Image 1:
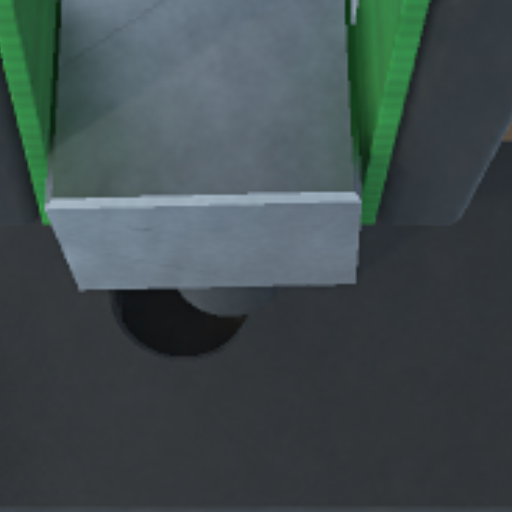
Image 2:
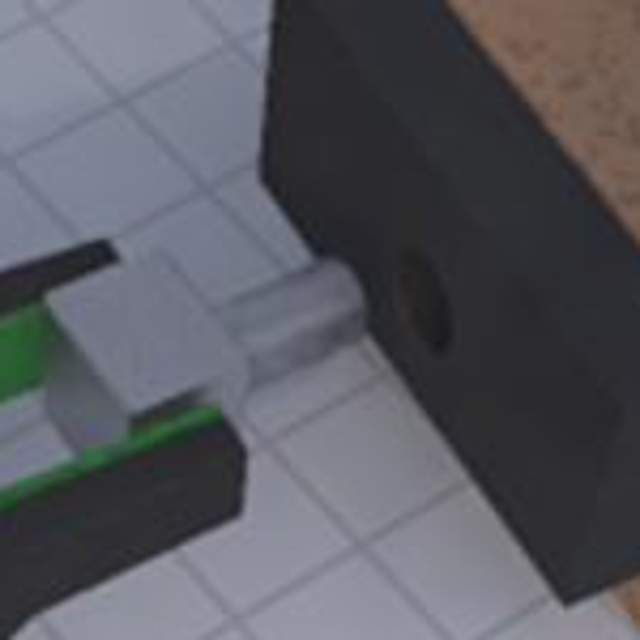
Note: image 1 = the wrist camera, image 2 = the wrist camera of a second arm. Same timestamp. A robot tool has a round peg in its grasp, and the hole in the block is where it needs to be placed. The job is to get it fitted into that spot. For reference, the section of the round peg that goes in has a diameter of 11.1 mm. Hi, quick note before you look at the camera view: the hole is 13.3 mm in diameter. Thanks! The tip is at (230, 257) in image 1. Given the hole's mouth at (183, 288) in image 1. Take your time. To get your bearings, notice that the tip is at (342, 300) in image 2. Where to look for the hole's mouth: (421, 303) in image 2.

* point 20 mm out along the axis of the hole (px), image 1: (180, 202)
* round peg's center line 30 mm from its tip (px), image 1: (209, 112)
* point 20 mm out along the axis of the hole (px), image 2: (283, 358)
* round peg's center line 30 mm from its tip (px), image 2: (138, 390)
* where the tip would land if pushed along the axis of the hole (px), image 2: (405, 276)
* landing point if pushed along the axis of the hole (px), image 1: (229, 293)

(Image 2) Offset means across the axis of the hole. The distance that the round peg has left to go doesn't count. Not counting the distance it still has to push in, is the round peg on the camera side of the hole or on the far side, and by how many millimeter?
On the far side, 2.2 mm.

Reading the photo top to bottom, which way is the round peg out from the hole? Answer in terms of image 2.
Toward the top

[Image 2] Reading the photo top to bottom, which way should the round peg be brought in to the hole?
Toward the bottom

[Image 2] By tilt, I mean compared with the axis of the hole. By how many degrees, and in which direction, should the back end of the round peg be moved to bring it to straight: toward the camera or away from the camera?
3.7°, away from the camera

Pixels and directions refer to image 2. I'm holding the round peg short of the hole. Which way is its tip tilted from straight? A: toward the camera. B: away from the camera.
B

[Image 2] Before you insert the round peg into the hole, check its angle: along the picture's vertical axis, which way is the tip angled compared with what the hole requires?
Up

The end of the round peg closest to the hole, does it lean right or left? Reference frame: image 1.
It leans right.

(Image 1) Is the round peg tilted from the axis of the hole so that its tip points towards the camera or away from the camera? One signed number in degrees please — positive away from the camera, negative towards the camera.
1.9

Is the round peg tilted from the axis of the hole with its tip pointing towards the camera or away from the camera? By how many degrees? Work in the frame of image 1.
away, 1.9°
